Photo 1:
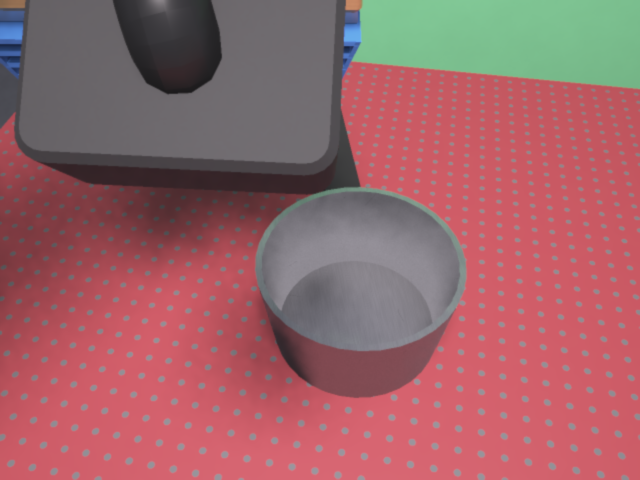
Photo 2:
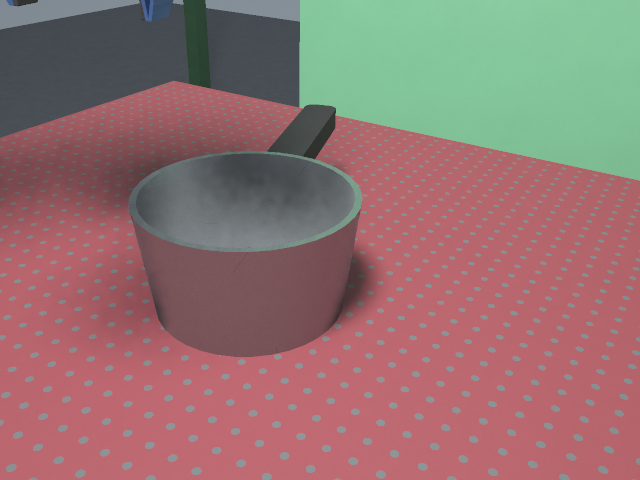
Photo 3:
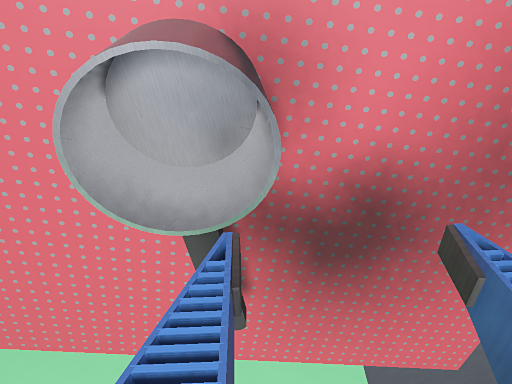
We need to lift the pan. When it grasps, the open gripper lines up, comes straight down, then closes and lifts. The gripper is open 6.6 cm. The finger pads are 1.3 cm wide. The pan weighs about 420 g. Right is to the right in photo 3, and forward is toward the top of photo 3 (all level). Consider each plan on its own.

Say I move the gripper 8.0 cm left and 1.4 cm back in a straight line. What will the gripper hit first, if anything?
Nothing

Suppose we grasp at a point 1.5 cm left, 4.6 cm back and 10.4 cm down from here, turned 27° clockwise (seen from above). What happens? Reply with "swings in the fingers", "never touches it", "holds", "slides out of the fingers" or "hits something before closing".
holds

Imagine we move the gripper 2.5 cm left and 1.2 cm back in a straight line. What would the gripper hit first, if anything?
Nothing
